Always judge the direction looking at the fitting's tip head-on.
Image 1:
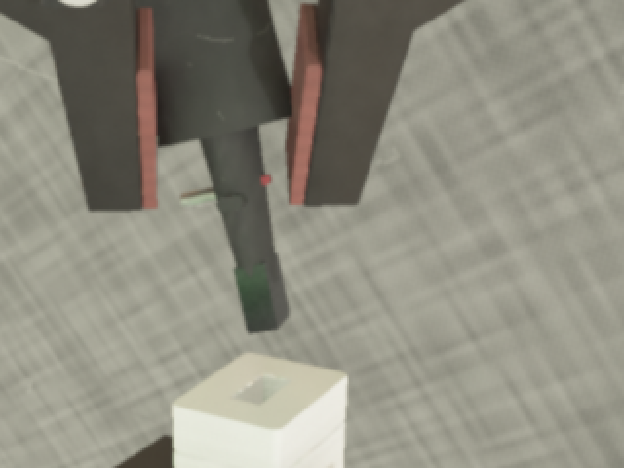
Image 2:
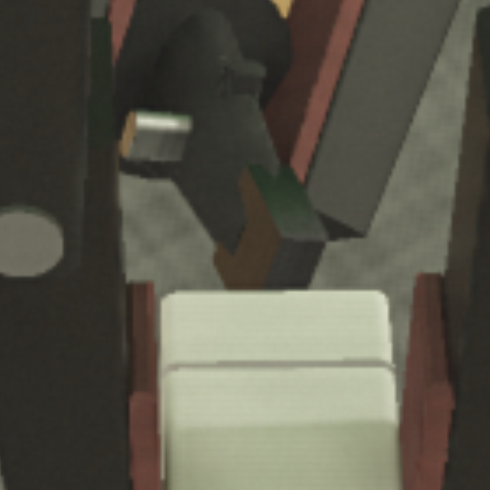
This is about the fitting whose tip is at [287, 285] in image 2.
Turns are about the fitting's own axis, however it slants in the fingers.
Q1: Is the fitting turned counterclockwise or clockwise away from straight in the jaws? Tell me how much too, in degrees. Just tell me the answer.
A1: counterclockwise, 16.1 deg
